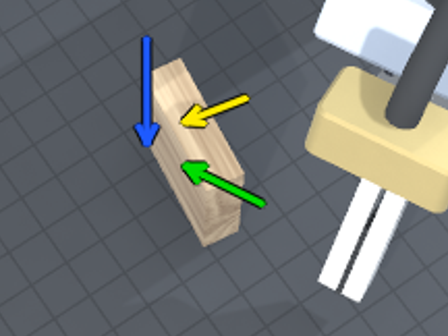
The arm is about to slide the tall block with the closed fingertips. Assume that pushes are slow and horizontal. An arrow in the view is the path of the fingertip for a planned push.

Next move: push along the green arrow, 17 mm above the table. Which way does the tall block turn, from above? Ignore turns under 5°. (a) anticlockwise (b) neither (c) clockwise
c
